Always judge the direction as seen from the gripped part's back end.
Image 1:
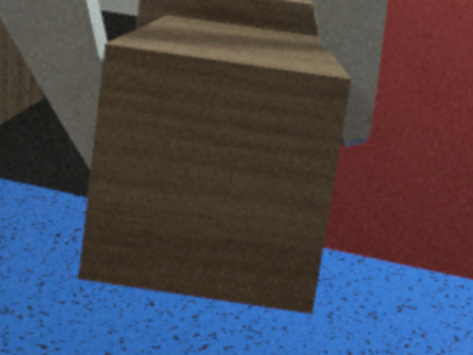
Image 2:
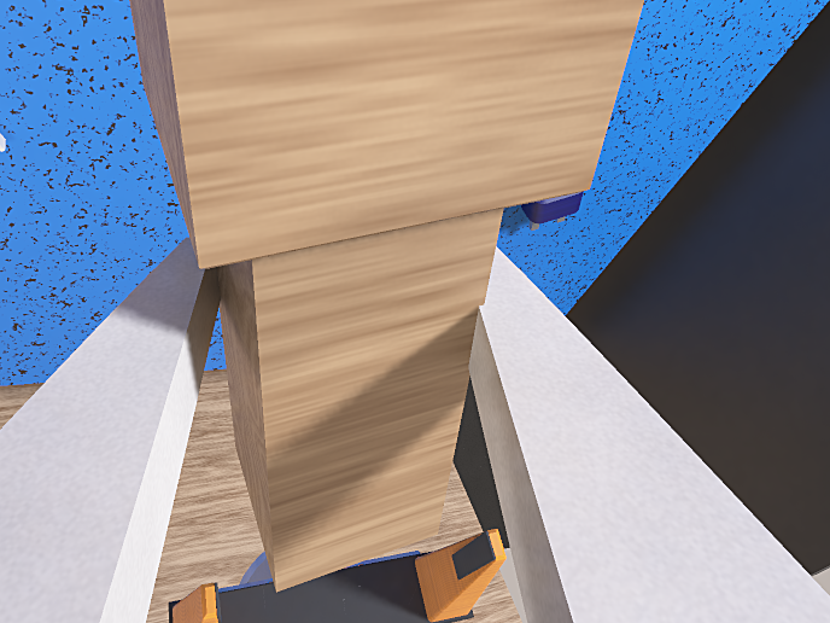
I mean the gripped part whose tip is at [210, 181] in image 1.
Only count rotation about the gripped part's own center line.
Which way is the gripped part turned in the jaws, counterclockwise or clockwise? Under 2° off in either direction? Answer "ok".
counterclockwise
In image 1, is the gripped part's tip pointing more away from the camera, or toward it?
toward
